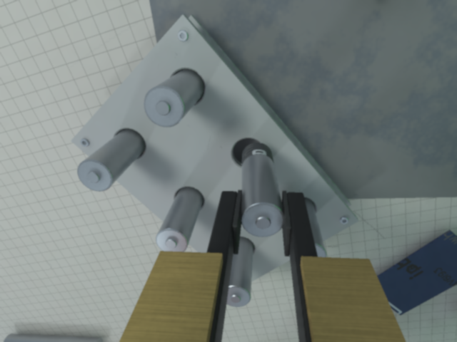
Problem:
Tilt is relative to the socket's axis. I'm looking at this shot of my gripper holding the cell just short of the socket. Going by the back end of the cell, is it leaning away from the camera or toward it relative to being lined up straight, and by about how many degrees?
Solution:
Away from the camera, 2°
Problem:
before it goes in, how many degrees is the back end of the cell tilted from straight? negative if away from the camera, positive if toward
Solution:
-2°
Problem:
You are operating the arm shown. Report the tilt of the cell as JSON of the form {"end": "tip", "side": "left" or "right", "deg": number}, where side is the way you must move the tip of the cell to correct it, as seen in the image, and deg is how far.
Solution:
{"end": "tip", "side": "right", "deg": 4}
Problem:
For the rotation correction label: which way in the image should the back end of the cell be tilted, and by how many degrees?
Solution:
Left, 4°
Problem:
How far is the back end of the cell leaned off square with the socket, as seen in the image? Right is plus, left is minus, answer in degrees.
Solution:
4°
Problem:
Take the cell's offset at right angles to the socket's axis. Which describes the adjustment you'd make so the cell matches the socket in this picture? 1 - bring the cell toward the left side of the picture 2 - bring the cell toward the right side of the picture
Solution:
1
